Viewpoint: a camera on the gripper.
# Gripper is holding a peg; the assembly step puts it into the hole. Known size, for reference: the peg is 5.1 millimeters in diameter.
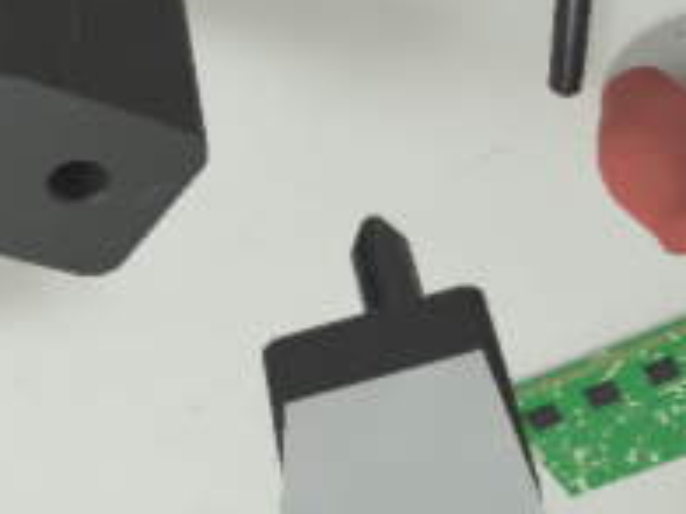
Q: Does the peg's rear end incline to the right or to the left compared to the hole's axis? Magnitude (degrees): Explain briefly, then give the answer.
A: Tip at (372, 223)
10 mm back along its center line: (397, 318)
If it were straight, that would be at (396, 321)
The difference has a component of 1.5 px to the right
At about 12.45 px/mm, that's 1.5 / 12.45 = 0.1 mm
Its rear end leans asin(0.1 / 10) = 1° that way, so its tip points to the left
So: Right, 1°
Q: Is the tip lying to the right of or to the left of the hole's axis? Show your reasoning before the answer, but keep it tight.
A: Tip at (372, 223), hole at (79, 183)
Gap along the axis ≈ 9.4 mm
Pushed straight in, it lands at (351, 142)
Its miss has a component of 277.0 px to the right
Scale that way ≈ 11.26 px/mm
Offset = 277.0 / 11.26 = 24.6 mm
So: Right
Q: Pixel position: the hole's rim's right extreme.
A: (108, 178)
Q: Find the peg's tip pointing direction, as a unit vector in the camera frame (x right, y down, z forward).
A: [-0.06, -0.83, 0.55]
